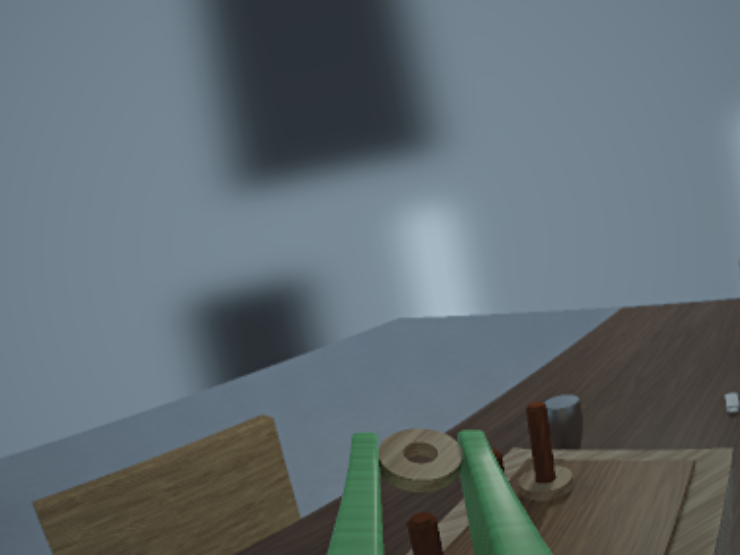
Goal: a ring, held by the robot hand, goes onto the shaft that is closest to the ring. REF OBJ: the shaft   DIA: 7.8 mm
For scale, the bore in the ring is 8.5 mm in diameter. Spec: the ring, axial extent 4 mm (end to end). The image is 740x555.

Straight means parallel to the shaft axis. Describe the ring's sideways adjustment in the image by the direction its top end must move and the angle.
Left, 11.6°
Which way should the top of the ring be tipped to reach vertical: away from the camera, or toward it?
away
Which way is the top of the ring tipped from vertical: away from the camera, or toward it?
toward
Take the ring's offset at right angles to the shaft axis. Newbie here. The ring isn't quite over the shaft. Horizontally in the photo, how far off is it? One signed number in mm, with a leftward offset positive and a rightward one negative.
-2.3 mm
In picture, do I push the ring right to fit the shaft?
No
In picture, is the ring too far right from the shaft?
Yes
